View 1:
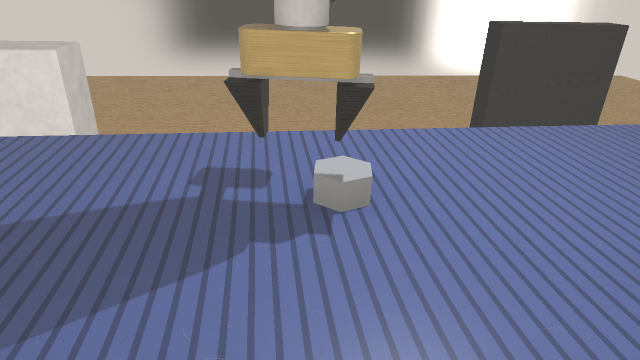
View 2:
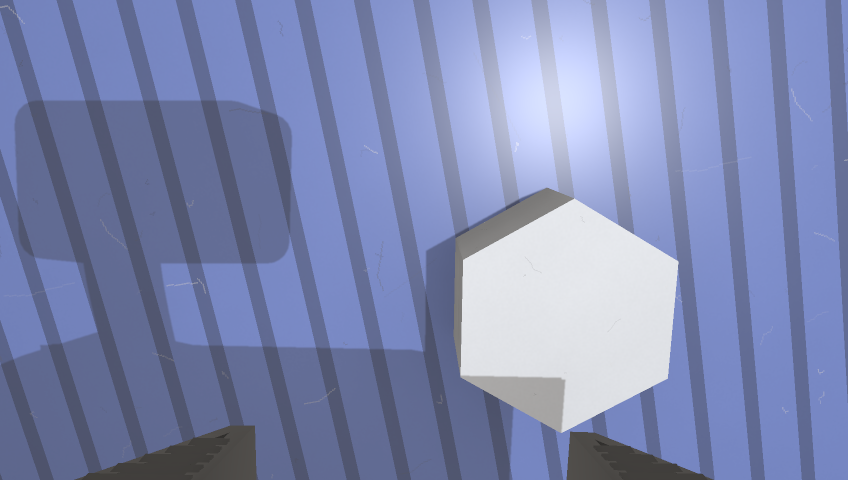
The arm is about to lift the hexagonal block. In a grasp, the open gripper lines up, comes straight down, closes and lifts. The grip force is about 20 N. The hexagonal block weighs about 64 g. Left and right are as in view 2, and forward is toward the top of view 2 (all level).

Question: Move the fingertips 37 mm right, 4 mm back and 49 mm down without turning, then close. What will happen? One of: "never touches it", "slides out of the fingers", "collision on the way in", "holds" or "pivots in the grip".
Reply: holds

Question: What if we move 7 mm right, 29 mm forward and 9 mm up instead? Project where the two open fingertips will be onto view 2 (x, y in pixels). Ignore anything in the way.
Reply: [272, 340] and [630, 348]

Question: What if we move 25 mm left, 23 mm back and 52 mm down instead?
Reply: [225, 439] and [431, 443]

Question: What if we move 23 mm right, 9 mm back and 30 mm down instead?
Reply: [385, 431] and [626, 435]

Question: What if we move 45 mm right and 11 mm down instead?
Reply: [484, 437] and [764, 443]
